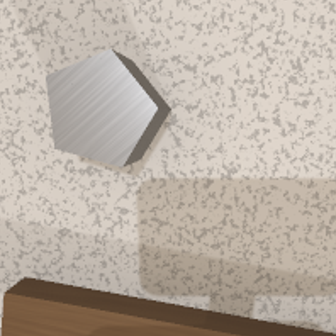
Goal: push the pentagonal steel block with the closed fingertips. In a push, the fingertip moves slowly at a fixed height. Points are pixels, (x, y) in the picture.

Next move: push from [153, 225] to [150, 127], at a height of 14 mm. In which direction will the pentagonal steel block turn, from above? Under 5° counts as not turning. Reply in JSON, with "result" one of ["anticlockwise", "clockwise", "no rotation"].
{"result": "anticlockwise"}
